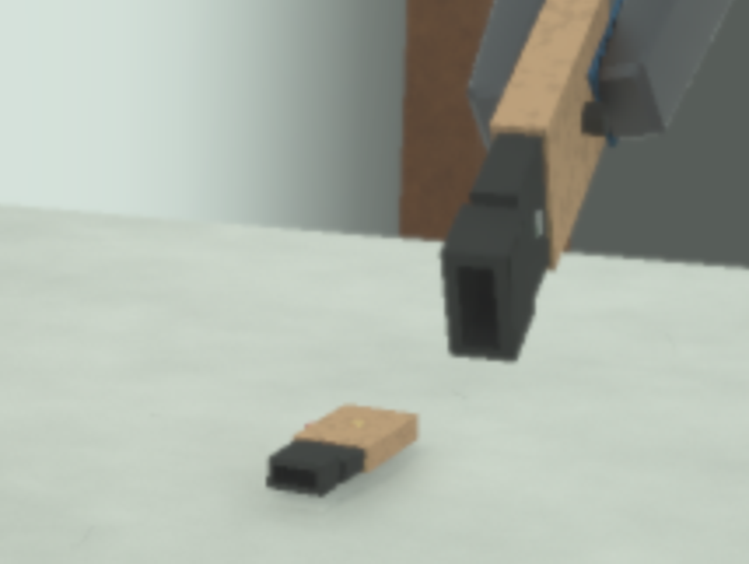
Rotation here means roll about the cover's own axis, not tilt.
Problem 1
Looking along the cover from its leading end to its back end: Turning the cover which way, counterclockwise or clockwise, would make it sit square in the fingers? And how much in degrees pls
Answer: counterclockwise, 14 deg

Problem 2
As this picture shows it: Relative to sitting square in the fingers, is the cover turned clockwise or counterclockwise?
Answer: clockwise

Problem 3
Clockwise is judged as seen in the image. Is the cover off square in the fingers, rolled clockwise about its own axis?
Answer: yes

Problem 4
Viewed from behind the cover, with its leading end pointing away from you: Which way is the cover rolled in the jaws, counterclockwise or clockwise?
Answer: counterclockwise
